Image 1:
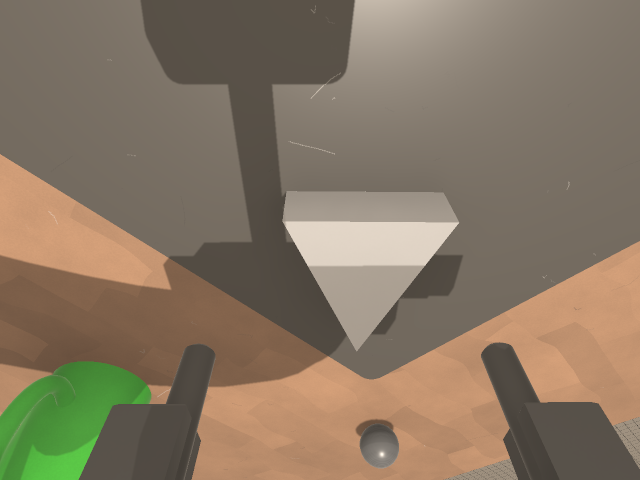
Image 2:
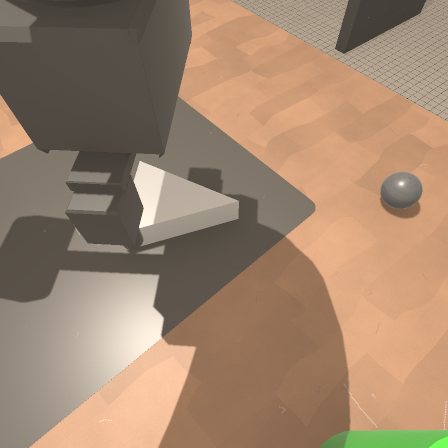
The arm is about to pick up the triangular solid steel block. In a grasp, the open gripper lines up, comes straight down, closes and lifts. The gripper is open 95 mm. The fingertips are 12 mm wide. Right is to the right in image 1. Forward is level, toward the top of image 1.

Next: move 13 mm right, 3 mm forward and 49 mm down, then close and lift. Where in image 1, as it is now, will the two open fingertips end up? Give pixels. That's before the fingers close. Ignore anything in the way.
(266, 257) and (472, 256)

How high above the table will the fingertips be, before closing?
16 mm

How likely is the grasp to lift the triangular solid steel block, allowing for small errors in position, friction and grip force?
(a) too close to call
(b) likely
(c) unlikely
b

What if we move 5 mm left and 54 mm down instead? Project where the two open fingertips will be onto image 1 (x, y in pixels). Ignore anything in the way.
(229, 255) and (429, 254)

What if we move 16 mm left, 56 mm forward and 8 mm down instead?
(133, 205) and (465, 204)

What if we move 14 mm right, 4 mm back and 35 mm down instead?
(266, 289) and (481, 288)

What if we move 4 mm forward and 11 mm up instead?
(206, 370) and (494, 369)

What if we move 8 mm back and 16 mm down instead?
(228, 331) and (461, 330)

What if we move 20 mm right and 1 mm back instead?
(271, 352) and (533, 351)
